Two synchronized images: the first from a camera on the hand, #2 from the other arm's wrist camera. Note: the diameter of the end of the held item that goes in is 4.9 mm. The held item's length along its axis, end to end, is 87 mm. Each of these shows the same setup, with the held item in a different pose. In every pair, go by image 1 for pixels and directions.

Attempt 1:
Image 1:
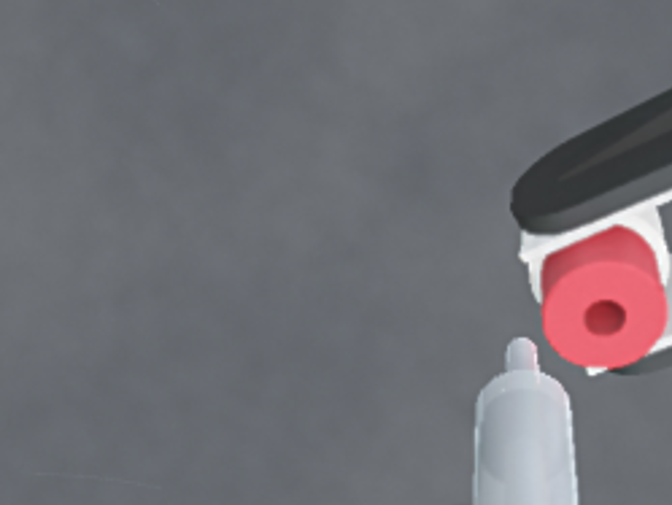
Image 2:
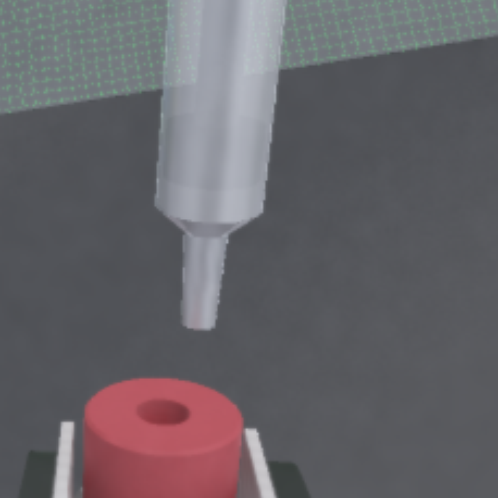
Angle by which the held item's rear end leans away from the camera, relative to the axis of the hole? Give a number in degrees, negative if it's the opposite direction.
-1

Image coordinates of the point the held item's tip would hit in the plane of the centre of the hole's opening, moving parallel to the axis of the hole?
(520, 326)

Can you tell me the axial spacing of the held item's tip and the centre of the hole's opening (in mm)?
6.2

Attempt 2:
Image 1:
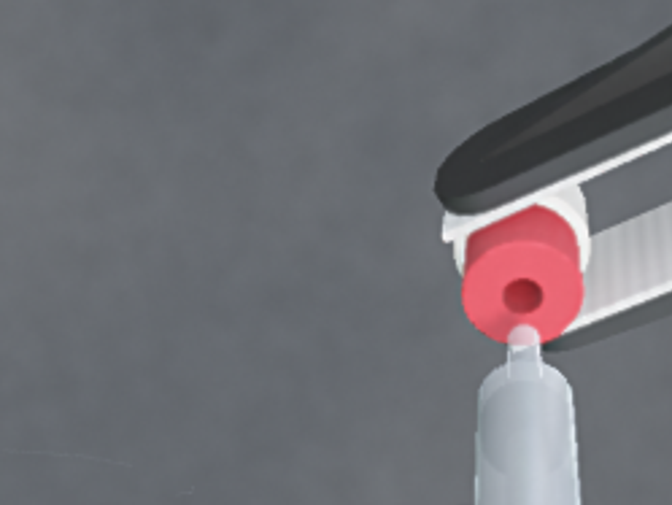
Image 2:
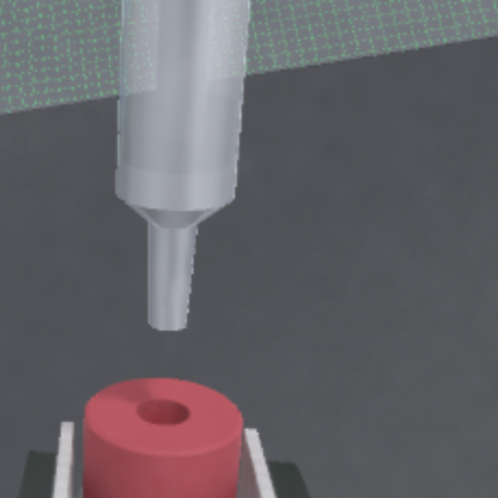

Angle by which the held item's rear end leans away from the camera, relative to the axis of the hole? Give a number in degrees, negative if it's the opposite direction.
0

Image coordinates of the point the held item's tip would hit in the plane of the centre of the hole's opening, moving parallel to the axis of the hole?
(522, 296)

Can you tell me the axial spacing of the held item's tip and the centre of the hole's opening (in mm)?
10.8
